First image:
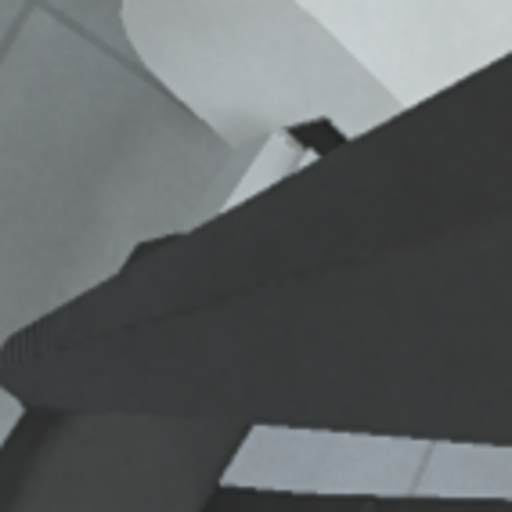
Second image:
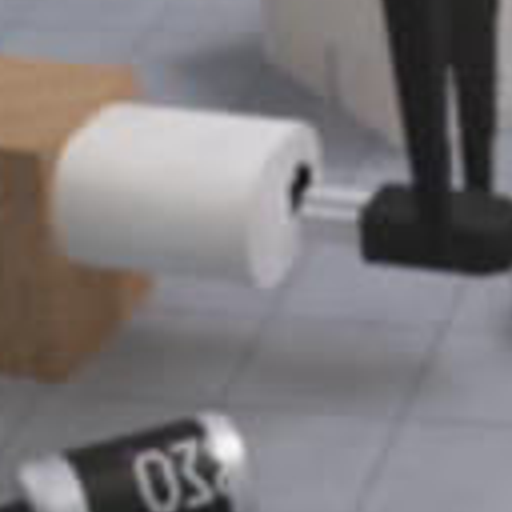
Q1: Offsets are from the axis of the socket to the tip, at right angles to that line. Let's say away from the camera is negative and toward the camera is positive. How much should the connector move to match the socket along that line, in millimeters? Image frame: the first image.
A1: +3.6 mm

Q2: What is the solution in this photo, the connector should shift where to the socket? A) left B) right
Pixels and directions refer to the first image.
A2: B

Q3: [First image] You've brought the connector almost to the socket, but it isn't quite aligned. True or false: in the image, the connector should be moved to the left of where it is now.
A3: False
